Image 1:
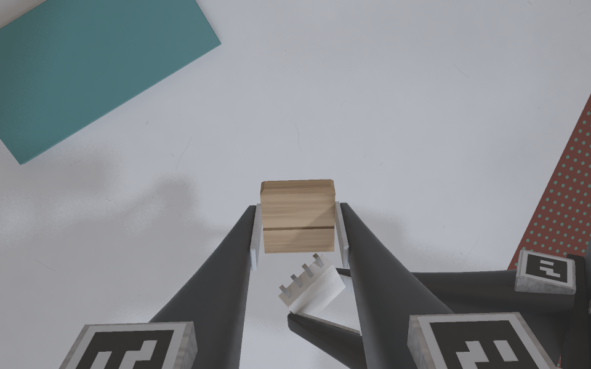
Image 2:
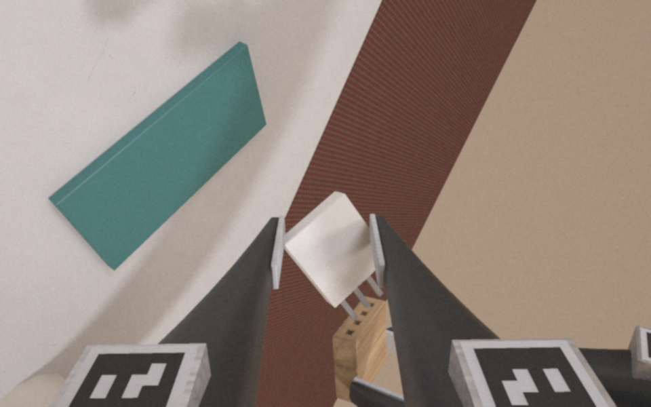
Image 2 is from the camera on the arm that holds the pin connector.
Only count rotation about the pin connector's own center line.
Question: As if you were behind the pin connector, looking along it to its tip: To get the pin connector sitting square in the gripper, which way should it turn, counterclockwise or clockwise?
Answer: clockwise
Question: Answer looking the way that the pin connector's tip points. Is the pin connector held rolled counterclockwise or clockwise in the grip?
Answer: counterclockwise
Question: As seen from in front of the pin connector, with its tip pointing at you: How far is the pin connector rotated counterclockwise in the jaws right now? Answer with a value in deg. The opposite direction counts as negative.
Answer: -27
